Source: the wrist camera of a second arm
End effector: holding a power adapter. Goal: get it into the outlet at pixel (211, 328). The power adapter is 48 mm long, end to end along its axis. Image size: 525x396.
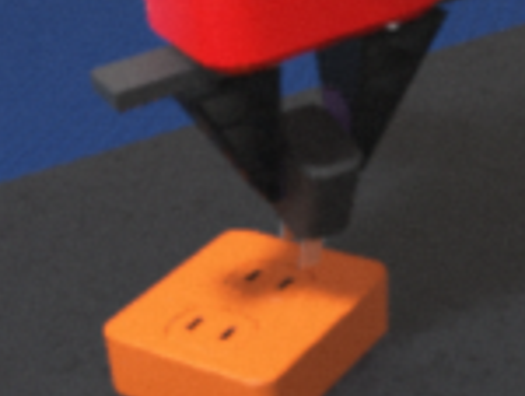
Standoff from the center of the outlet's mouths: 14 mm

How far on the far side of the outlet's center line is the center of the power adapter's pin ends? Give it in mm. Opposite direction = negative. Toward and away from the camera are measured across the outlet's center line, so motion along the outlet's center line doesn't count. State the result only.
17

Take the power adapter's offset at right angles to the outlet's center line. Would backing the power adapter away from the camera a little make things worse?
Yes

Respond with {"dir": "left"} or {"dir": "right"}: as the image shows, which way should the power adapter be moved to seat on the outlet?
{"dir": "left"}
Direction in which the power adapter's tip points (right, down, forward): [0.03, 0.59, 0.81]
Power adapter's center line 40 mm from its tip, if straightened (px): (292, 131)
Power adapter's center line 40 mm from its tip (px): (312, 155)

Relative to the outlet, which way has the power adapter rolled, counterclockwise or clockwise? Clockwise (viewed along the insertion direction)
Clockwise
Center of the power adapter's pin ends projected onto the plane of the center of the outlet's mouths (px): (301, 291)
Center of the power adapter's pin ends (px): (299, 251)

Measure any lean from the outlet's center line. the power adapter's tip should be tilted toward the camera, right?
yes

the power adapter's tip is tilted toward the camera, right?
no

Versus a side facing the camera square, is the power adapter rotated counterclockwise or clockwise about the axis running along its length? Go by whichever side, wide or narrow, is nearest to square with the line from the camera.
Counterclockwise

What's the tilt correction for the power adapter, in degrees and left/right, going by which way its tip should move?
7° right

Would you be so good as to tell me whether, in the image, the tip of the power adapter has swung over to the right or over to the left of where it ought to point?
It has swung 7° over to the left.
